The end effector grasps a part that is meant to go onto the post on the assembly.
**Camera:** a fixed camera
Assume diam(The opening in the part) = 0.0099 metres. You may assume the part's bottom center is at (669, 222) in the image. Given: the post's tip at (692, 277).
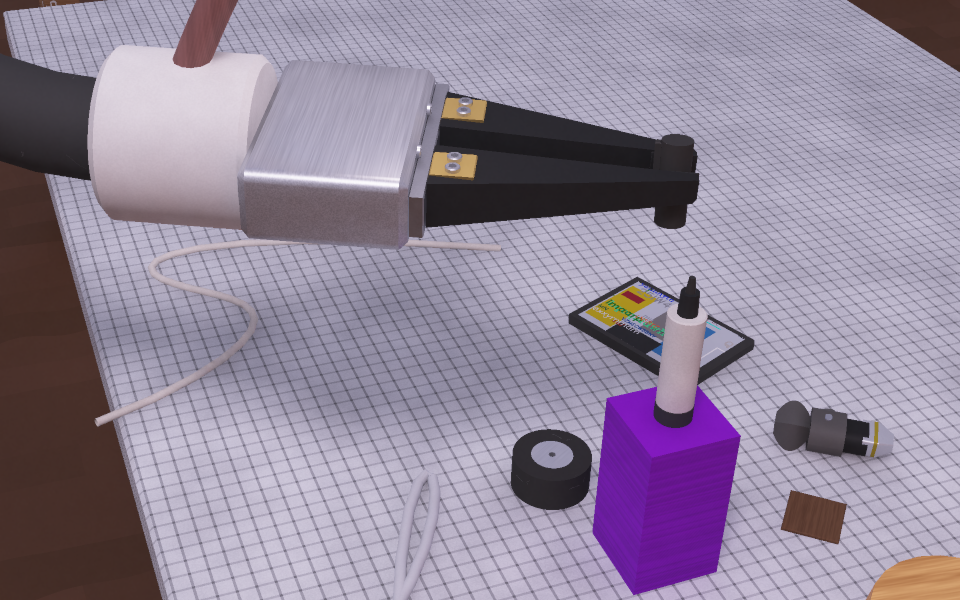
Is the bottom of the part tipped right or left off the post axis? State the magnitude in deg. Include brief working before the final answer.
Bottom at (669, 222)
30 mm back along its center line: (676, 153)
If it were straight, that would be at (678, 156)
The difference has a component of 2.0 px left
At about 2.59 px/mm, that's 2.0 / 2.59 = 0.8 mm
Its upper end leans asin(0.8 / 30) = 2° that way, so its bottom points right
Final answer: right, 2 deg

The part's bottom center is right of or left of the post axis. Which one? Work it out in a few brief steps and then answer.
Bottom at (669, 222), post at (692, 277)
Gap along the axis ≈ 25.6 mm
Pushed straight on, it lands at (662, 276)
Its miss has a component of 29.6 px left
Scale that way ≈ 2.46 px/mm
Offset = 29.6 / 2.46 = 12.0 mm
Final answer: left

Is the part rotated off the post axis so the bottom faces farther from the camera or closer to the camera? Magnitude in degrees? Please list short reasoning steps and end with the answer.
Bottom at (669, 222)
30 mm back along its center line: (676, 153)
If it were straight, that would be at (678, 156)
The difference has a component of 3.3 px farther from the camera
At about 1.19 px/mm, that's 3.3 / 1.19 = 2.8 mm
Its upper end leans asin(2.8 / 30) = 5° that way, so its bottom points closer to the camera
Final answer: closer, 5 deg

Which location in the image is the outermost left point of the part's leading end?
(653, 221)

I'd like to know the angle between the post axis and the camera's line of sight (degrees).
58 deg

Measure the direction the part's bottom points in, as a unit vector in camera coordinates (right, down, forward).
[-0.02, 0.88, 0.48]

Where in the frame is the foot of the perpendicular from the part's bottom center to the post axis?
(700, 223)
